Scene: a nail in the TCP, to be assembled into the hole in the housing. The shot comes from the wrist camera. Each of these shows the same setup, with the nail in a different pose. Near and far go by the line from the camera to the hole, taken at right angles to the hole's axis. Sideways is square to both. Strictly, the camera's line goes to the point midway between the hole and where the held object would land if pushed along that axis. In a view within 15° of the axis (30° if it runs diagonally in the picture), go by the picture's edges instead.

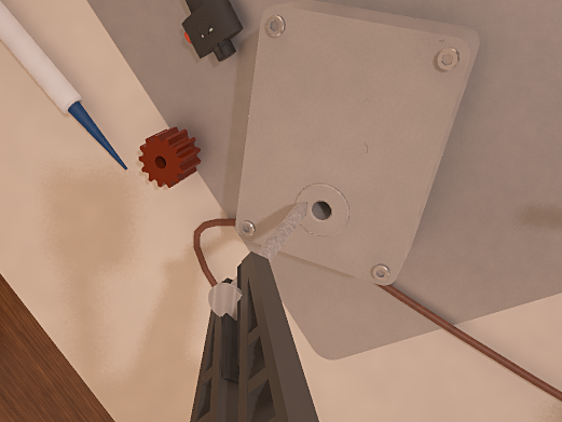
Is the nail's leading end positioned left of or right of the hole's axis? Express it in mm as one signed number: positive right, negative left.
-5
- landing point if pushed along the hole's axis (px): [308, 200]

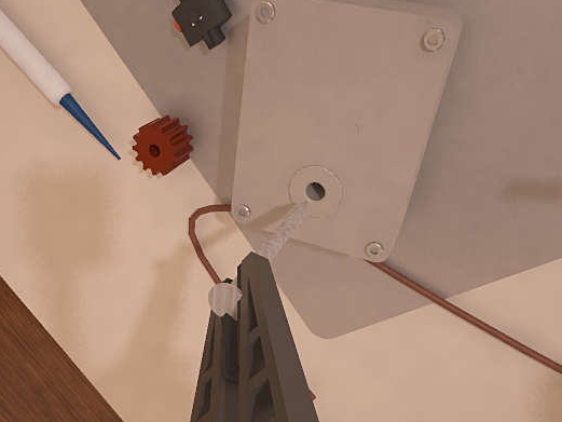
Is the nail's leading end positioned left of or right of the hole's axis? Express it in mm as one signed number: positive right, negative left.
0
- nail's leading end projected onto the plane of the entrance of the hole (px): [314, 192]

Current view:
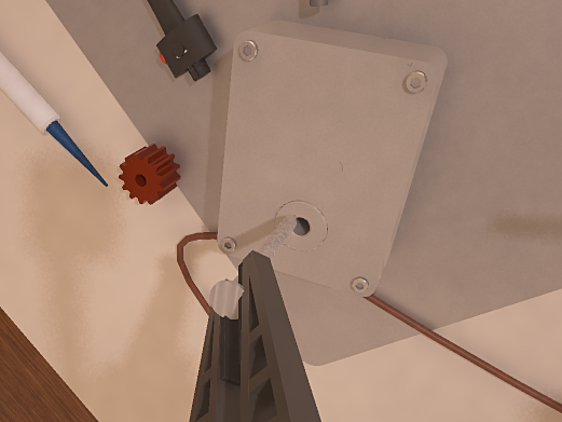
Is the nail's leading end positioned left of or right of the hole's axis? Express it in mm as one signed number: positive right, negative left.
-4
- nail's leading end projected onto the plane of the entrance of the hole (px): [295, 215]

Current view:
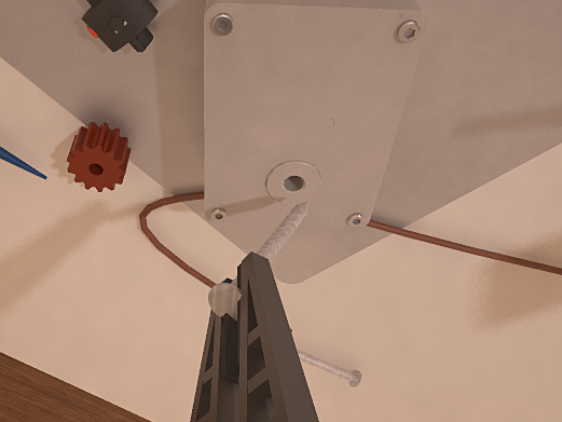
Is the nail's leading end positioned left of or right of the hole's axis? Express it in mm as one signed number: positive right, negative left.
4
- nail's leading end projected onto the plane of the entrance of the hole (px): [304, 185]

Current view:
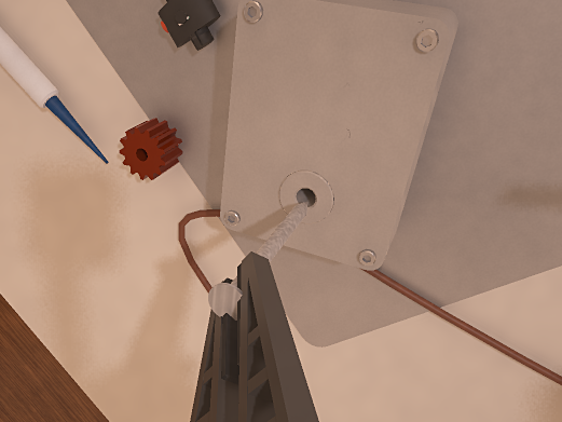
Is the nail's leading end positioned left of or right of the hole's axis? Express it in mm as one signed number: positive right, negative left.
1
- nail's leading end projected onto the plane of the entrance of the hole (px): [307, 201]

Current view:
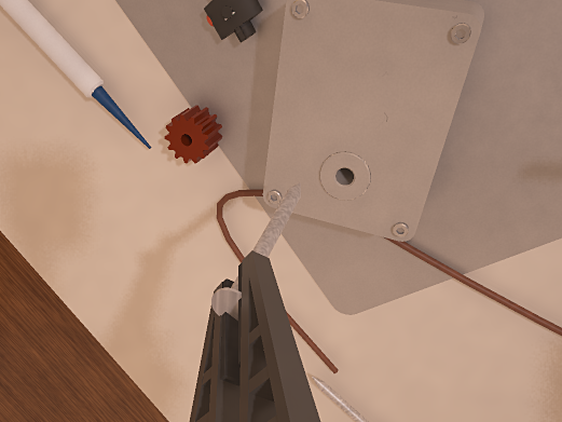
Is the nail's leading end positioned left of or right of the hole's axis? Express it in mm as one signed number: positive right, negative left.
-9
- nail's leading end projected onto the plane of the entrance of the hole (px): [322, 153]

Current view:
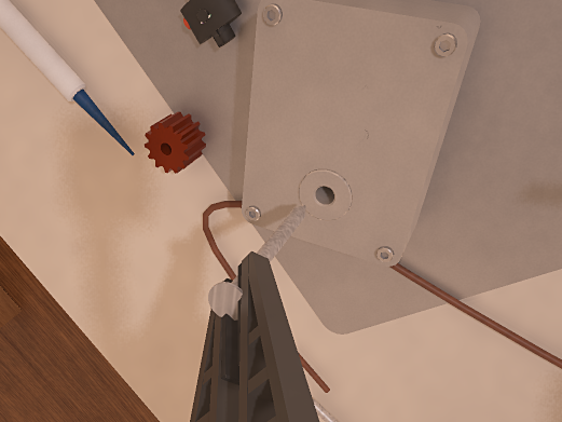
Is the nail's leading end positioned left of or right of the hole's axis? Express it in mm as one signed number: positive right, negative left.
-3
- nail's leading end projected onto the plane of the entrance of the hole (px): [312, 196]
